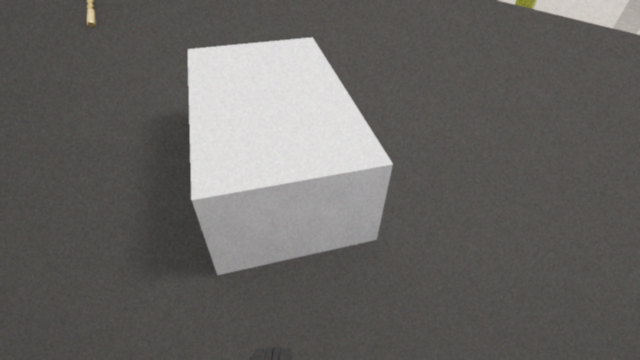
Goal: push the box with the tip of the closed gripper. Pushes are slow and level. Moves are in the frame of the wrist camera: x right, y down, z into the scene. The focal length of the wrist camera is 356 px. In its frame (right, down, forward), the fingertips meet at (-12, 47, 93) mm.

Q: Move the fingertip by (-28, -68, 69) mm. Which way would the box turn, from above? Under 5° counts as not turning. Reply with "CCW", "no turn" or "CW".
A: CW

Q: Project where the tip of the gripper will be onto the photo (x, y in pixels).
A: (233, 134)

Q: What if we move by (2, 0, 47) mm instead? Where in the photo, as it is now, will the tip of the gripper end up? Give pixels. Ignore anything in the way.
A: (294, 299)

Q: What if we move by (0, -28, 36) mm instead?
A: (286, 231)

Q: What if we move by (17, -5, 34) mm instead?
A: (334, 298)

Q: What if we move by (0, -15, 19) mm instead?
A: (281, 281)

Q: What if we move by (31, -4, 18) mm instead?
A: (379, 315)

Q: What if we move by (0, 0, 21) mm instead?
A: (282, 327)
